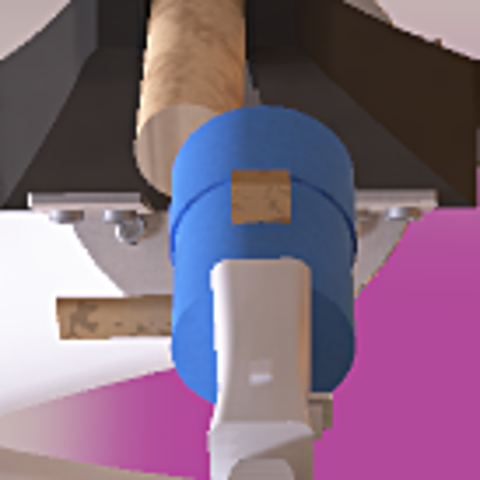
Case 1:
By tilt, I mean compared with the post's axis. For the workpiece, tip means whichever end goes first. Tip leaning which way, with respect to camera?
Toward the camera.
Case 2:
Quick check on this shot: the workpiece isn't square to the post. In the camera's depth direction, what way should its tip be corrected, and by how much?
Away from the camera, 7.2°
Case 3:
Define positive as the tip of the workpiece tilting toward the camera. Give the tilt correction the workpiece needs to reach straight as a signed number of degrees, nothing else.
-7.2
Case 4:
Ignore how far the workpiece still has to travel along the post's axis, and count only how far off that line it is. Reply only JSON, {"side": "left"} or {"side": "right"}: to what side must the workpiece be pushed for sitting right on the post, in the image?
{"side": "left"}
